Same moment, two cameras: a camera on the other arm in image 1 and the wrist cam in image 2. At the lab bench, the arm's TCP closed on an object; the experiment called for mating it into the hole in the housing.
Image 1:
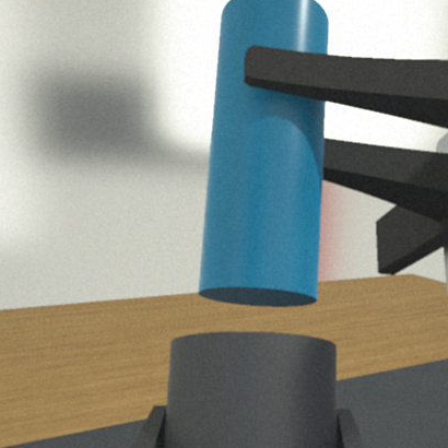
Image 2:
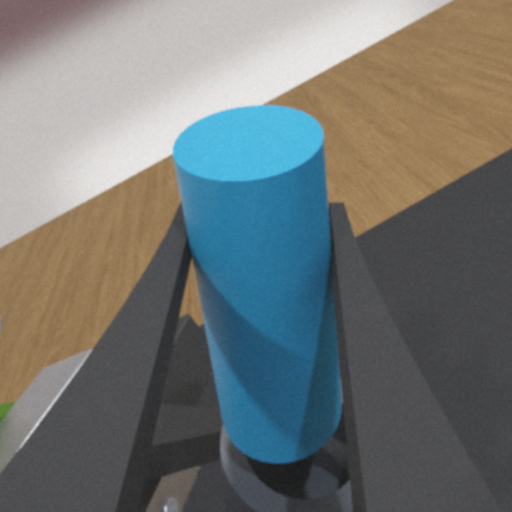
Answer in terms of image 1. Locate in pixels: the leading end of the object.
[257, 297]
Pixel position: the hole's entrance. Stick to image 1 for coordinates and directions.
[253, 346]
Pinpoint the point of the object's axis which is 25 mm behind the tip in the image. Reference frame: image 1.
[266, 158]
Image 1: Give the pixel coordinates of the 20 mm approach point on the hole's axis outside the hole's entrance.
[256, 236]
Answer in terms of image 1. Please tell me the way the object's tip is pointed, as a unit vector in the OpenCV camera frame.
[-0.06, 0.99, -0.16]
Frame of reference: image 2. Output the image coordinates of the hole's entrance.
[302, 438]
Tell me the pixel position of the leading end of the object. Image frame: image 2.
[281, 404]
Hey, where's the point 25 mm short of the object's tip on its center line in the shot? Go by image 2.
[267, 289]
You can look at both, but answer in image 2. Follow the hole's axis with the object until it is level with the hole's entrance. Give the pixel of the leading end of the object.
[281, 435]
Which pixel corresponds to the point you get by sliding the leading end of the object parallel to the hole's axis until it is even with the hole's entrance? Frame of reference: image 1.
[256, 342]
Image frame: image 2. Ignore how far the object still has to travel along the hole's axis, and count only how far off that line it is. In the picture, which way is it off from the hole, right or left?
left
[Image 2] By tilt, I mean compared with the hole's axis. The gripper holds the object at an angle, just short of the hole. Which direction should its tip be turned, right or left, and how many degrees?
Left, 5 degrees
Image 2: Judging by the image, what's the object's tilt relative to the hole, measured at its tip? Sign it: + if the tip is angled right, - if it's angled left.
5°
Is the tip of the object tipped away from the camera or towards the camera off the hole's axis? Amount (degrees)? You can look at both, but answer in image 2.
1° away
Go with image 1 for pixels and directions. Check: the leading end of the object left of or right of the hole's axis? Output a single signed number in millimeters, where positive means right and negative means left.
0.5
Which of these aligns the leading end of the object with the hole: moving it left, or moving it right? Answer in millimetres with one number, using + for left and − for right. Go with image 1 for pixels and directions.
0.5
